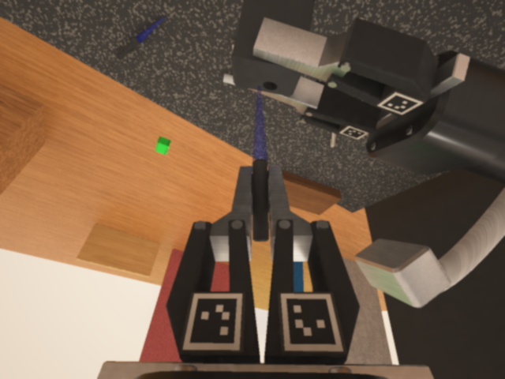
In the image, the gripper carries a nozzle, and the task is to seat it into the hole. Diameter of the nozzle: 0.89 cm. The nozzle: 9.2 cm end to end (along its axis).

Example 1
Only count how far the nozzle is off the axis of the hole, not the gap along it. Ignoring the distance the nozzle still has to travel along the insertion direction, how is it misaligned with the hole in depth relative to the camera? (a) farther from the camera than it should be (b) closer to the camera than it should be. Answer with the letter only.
b
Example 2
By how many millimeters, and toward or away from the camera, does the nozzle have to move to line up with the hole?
3 mm away from the camera.
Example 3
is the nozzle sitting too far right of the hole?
no
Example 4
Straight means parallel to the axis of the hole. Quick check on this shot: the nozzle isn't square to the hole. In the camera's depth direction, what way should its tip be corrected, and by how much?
Toward the camera, 6°
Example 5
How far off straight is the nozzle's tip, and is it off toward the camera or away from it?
6°, away from the camera
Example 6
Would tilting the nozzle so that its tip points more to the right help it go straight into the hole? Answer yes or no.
yes
